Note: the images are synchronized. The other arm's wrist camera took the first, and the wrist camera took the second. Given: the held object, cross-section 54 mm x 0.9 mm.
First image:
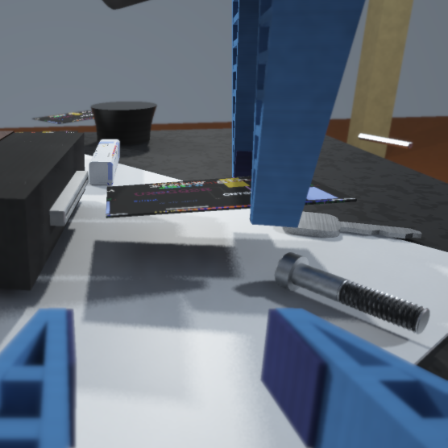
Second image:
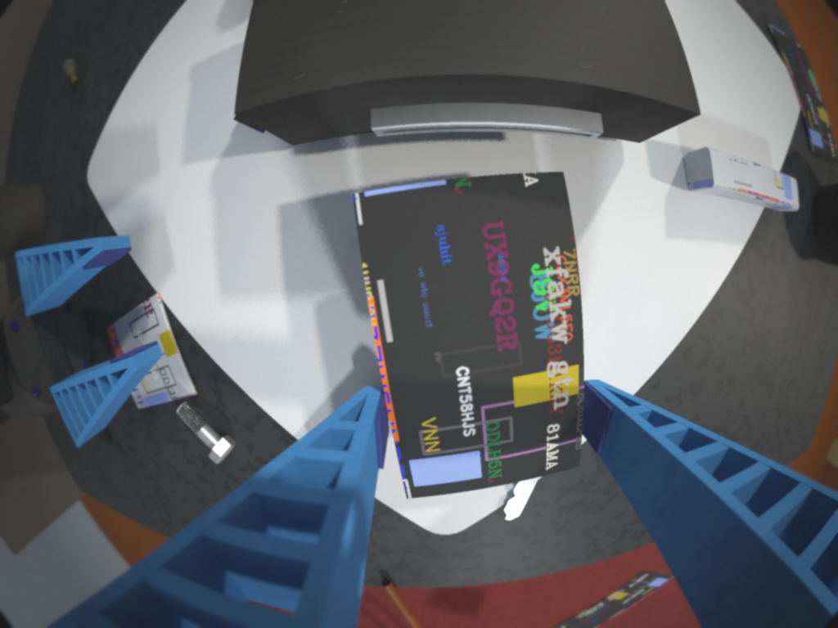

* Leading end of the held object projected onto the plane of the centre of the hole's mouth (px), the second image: (459, 127)
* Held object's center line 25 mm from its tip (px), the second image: (478, 278)
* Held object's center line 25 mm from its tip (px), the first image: (166, 196)
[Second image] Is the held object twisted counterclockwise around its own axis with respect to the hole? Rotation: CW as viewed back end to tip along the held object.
No
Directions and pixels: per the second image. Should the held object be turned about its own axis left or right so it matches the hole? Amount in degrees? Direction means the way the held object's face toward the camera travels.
5 degrees left
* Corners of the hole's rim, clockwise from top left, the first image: (87, 176), (87, 180), (66, 218), (66, 214)
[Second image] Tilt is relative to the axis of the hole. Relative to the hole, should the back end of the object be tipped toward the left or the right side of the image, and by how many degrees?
Toward the left side, 7 degrees
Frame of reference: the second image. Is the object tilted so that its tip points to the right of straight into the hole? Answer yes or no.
no
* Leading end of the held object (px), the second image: (462, 177)
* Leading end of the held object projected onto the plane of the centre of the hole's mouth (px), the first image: (74, 199)
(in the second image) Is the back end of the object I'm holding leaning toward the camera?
Yes.
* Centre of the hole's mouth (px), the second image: (491, 128)
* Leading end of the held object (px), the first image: (106, 200)
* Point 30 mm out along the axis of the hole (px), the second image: (496, 244)
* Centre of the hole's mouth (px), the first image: (78, 194)
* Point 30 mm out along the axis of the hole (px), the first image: (147, 197)
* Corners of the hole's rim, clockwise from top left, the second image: (383, 131), (591, 134), (588, 136), (384, 133)
